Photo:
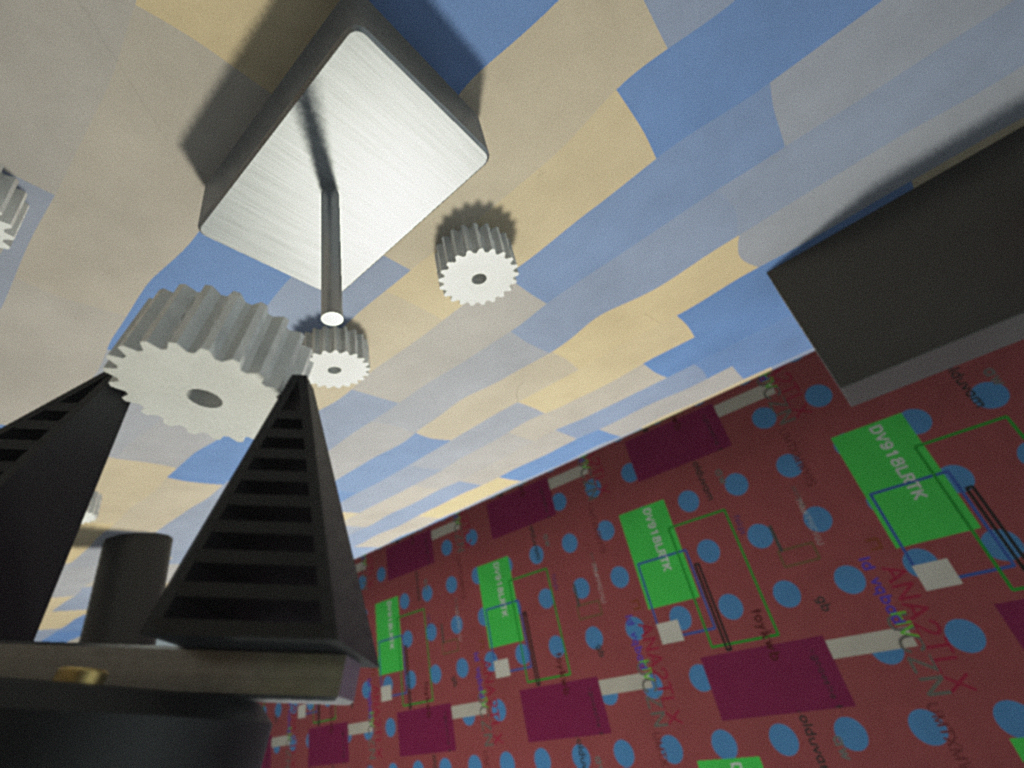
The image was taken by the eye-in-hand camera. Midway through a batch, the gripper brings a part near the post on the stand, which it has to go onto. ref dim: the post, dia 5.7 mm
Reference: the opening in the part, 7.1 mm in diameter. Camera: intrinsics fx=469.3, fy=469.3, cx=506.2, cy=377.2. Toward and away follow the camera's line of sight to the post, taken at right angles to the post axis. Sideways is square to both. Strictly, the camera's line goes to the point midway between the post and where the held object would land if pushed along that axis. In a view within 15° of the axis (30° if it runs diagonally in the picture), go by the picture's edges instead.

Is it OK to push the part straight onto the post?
Not yet. Swing the part's rear end 15° right and 2° away from the camera, pivoting on its leading end. Shift the part 22 mm right and 3 mm away from the camera. Then slide it straight on.
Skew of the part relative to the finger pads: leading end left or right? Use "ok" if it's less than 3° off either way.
ok
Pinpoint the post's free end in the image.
(332, 319)
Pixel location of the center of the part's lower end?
(233, 343)
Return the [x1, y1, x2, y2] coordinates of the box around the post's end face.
[321, 312, 343, 325]
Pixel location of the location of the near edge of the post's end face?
(333, 312)
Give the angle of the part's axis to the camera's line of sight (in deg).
55°
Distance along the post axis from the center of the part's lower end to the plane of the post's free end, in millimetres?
13 mm
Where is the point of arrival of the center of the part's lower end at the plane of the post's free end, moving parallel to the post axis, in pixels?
(238, 302)
